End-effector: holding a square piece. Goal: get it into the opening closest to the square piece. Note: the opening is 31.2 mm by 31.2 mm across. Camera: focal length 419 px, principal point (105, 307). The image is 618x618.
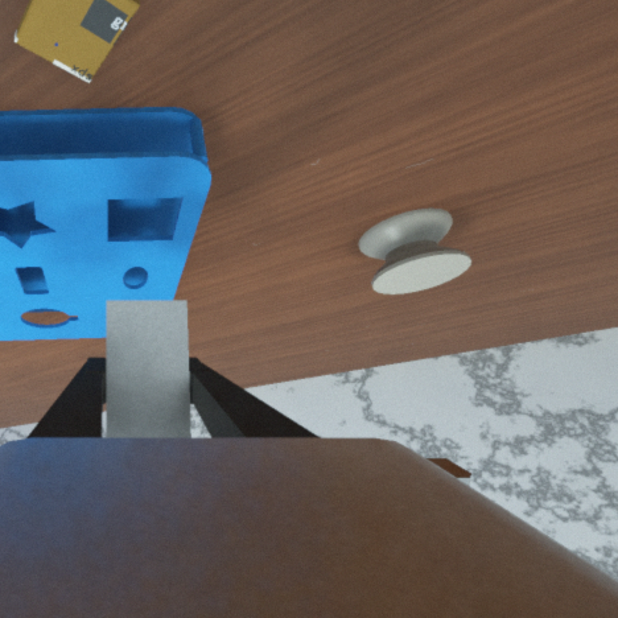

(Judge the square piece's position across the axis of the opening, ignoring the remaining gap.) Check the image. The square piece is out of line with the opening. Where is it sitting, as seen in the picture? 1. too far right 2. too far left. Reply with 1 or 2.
2
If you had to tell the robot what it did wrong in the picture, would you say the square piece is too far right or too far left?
I'd say it's too far left.
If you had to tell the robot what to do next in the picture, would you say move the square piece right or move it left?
I'd say move it right.
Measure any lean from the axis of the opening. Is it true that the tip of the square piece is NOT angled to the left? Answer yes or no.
yes
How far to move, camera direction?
5 mm away from the camera.
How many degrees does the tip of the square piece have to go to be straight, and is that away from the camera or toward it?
15°, away from the camera
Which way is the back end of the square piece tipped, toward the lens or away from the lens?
Away from the lens
